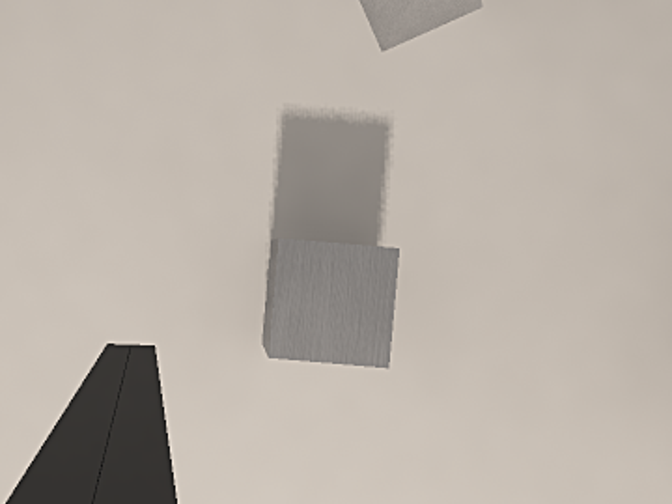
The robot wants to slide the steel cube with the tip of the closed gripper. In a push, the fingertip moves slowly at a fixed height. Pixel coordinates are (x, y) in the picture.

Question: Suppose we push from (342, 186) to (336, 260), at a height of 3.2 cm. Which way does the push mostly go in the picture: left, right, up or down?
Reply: down

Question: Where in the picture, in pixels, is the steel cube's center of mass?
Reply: (325, 299)

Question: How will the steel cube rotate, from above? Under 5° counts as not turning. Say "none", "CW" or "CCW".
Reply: none
